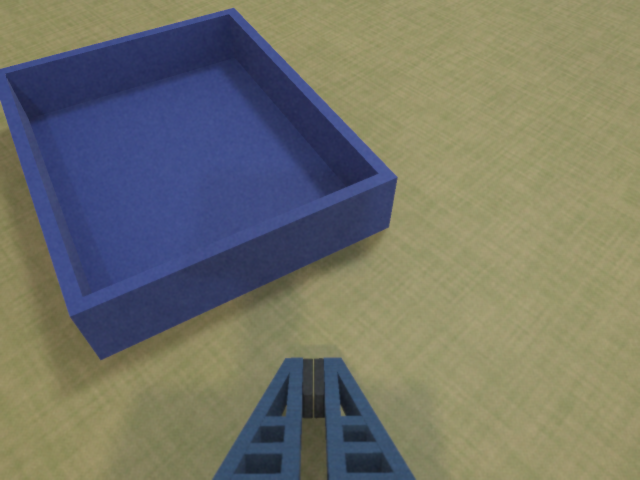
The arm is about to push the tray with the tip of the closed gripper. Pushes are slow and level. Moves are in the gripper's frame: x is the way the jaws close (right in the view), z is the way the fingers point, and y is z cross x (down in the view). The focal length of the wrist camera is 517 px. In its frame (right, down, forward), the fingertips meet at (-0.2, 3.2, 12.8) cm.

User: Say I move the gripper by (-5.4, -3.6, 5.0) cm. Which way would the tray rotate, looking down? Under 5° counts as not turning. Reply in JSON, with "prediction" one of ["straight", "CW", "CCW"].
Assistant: {"prediction": "CW"}

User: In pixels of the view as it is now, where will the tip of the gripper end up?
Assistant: (143, 191)

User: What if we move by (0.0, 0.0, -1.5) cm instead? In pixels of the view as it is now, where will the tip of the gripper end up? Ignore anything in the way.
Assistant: (313, 405)

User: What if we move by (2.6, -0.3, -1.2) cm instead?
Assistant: (428, 385)

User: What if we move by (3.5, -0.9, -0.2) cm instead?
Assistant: (461, 338)

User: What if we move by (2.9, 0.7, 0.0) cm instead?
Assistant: (428, 394)
